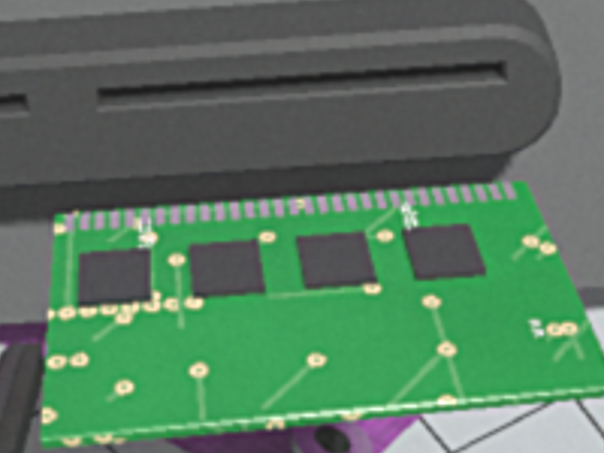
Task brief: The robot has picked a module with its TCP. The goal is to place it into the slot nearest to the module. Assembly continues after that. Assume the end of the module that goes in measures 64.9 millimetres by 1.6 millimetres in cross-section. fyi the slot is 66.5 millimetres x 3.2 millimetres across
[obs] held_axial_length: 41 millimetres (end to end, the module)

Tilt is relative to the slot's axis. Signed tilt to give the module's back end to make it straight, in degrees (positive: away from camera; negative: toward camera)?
-3°
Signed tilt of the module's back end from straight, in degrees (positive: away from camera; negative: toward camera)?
+3°
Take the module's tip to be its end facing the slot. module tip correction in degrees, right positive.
7
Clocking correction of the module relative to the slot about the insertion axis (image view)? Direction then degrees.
CCW 4 deg
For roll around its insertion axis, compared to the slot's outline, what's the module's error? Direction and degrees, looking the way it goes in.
Clockwise 4°
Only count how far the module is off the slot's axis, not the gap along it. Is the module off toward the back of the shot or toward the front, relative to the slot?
Toward the front
